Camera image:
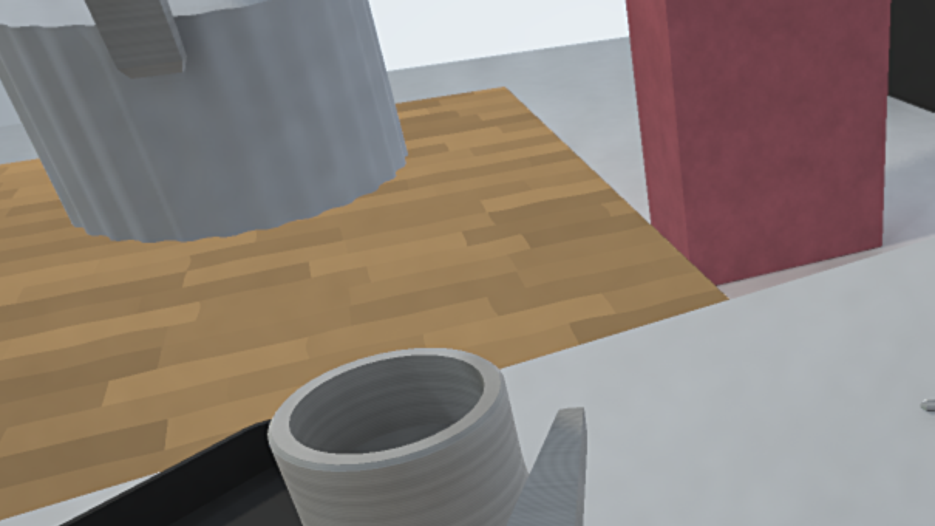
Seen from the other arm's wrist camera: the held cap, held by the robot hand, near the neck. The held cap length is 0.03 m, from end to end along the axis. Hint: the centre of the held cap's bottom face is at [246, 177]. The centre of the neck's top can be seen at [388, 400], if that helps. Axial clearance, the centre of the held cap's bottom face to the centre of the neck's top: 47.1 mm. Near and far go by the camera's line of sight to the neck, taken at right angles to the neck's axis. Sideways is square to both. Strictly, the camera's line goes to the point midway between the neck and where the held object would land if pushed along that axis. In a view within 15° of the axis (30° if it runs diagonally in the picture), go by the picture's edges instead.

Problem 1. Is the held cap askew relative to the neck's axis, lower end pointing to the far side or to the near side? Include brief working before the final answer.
If it were straight, the held cap would be seen about 76° from end-on
It's seen about 73° from end-on
Its tail end leans 76 - 73 = 3° to the near side, so its lower end points to the far side
=> far side

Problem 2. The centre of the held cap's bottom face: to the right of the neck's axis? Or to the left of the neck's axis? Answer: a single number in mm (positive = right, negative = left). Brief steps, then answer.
Lower end at [246, 177], neck at [388, 400]
Gap along the axis ≈ 47.1 mm
Pushed straight on, it lands at [331, 411]
Its miss has a component of 57.9 px left
Scale that way ≈ 5.32 px/mm
Offset = 57.9 / 5.32 = 10.9 mm
=> -10.9

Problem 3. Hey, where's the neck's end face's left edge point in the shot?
[271, 433]

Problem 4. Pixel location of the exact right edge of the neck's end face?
[496, 370]

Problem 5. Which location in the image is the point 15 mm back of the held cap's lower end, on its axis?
[213, 85]

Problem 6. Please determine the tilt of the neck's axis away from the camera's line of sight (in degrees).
62
